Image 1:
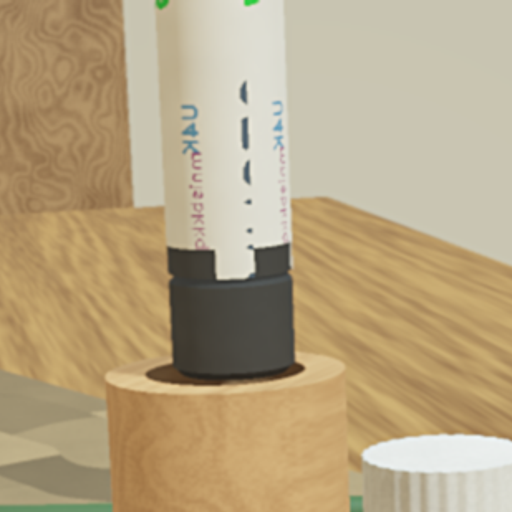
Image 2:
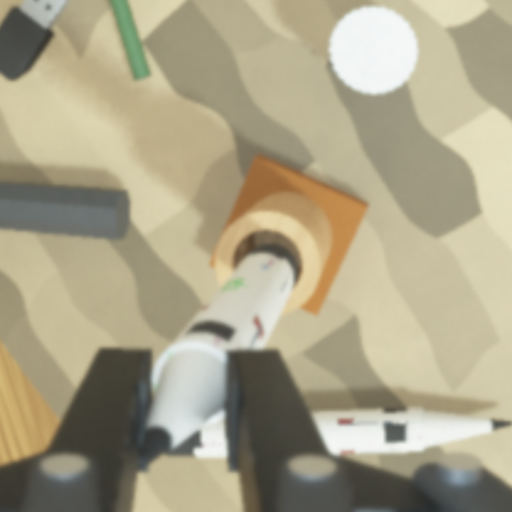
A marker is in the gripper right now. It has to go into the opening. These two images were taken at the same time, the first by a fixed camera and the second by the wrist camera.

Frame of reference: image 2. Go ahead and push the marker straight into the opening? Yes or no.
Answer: Yes. It's lined up and straight, so push it straight in.
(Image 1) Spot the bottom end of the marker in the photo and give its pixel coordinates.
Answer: (234, 371)
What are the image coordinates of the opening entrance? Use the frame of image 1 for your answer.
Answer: (225, 370)
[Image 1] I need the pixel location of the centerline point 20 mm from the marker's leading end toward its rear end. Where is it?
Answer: (227, 194)
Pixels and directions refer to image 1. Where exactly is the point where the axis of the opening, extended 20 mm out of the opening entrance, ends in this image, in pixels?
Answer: (217, 195)
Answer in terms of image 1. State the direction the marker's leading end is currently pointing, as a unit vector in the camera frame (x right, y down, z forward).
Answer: [0.03, 0.97, 0.22]
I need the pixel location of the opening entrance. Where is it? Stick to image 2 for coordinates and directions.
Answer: (267, 264)
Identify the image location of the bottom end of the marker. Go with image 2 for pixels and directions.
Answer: (271, 269)
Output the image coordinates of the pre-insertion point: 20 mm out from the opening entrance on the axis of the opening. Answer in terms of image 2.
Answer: (254, 282)
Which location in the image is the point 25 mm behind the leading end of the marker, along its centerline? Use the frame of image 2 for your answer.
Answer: (256, 292)
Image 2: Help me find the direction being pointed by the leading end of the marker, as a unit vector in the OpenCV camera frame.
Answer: [0.21, -0.22, 0.95]
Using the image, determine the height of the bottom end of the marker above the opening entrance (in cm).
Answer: 0.02
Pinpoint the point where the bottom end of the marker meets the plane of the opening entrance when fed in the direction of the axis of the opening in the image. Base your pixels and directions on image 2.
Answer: (271, 269)
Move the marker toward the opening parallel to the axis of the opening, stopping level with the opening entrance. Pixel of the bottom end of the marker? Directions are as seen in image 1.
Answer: (234, 372)
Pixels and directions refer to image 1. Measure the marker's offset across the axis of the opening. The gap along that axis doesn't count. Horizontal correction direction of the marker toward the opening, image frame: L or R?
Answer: L
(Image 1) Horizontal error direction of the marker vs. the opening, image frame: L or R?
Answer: R
